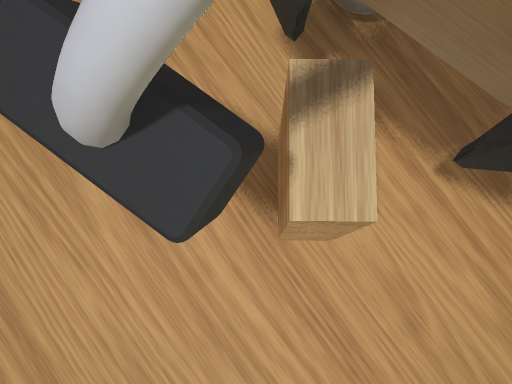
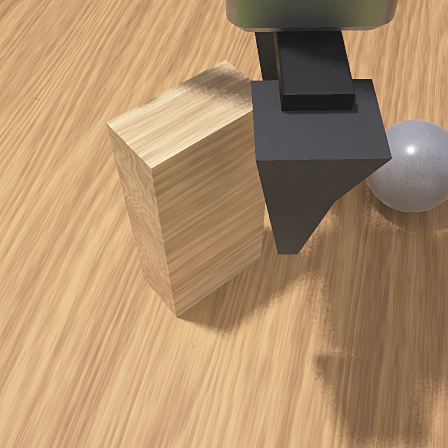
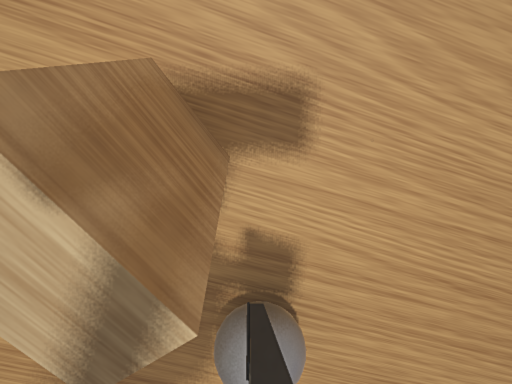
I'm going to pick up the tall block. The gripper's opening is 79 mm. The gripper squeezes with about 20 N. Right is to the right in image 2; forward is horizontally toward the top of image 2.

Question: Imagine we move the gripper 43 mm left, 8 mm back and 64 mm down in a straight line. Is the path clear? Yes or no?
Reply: No
